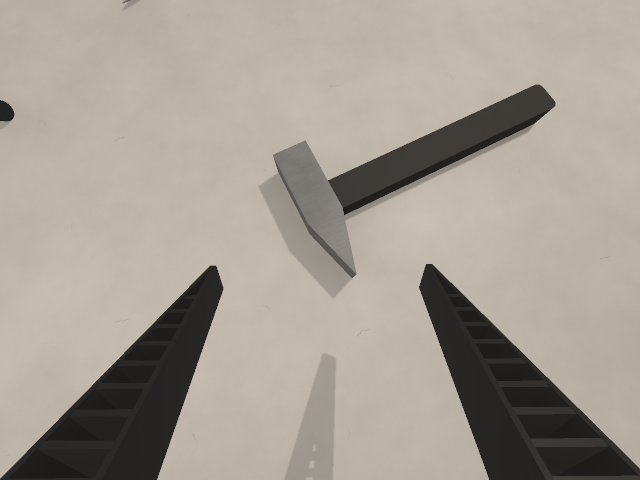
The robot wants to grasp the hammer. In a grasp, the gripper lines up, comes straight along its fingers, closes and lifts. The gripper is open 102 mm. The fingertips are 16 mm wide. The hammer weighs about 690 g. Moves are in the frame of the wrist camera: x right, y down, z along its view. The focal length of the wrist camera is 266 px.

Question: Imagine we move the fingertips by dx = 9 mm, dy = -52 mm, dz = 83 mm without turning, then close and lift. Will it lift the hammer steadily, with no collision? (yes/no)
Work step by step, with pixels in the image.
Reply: Open fingertips: [269, 199] and [394, 198]
Their height above the table: 18 mm
Way in: clear.
The fingers overlap it by 27 mm from their tips.
Width at the pads: 66 mm
Once gripped, the pads press on it about 25° from head-on.
Weight: about 690 g
Center of mass: [329, 195]
That's more twist than the pads can resist.
Answer: no

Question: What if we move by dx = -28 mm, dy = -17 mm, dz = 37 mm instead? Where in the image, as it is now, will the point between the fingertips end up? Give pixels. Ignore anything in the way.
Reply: [278, 241]

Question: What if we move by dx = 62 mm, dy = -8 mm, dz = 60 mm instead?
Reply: [405, 254]

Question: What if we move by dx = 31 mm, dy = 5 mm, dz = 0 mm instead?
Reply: [383, 287]

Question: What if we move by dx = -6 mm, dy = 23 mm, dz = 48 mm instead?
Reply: [311, 300]

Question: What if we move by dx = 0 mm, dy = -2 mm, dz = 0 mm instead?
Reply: [321, 272]

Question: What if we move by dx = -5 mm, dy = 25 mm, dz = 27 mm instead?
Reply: [312, 312]

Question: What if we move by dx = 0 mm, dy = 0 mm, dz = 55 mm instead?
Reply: [320, 266]

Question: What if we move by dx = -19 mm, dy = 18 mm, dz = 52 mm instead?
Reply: [293, 292]
